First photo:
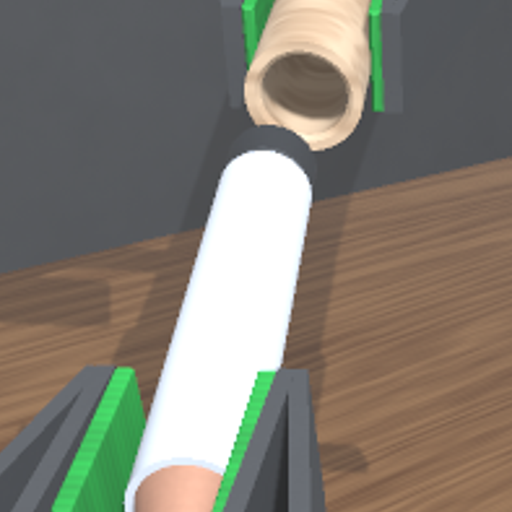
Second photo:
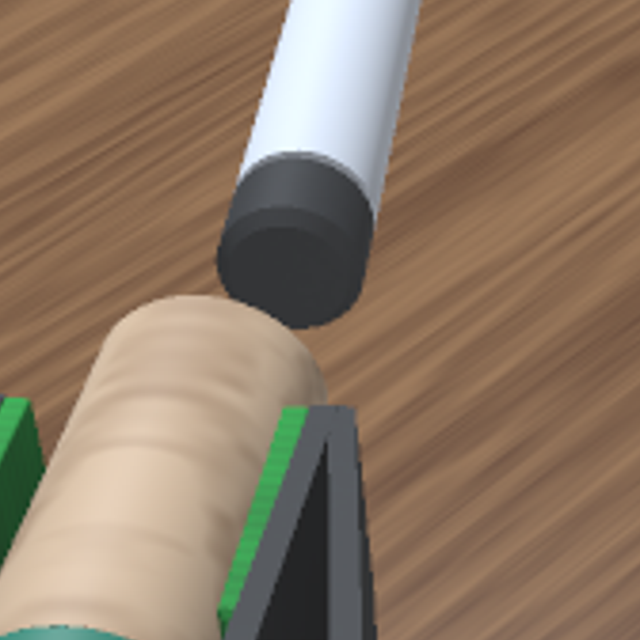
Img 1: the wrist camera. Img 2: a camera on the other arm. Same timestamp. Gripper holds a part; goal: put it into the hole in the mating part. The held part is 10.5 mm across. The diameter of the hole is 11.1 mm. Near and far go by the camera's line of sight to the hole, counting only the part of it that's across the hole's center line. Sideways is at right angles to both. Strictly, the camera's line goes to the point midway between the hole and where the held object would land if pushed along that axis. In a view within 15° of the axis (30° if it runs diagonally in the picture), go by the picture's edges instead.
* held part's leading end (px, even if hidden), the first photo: [273, 162]
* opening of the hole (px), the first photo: [303, 97]
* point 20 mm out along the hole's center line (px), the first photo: [283, 167]
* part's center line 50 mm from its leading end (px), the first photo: [219, 385]
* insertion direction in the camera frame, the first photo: [-0.04, -0.60, 0.80]
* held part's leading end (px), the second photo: [288, 277]
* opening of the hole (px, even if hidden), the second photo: [212, 393]
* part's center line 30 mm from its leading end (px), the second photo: [340, 69]
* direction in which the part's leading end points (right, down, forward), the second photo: [-0.01, 0.65, -0.76]
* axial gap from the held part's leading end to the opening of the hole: 16.3 mm
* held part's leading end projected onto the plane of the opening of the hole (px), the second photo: [242, 408]
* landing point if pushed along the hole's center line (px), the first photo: [290, 105]
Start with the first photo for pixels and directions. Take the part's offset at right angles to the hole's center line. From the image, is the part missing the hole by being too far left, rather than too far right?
Yes
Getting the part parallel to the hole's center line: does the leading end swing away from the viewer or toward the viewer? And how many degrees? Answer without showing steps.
toward, 3°
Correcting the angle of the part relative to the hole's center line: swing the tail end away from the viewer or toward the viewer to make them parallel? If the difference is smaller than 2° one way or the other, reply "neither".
away
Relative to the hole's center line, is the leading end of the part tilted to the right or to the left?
left
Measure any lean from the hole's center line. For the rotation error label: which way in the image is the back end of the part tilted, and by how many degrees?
Right, 2°
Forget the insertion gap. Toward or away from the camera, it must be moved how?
Toward the camera
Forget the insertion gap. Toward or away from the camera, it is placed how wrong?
Too far away from the camera
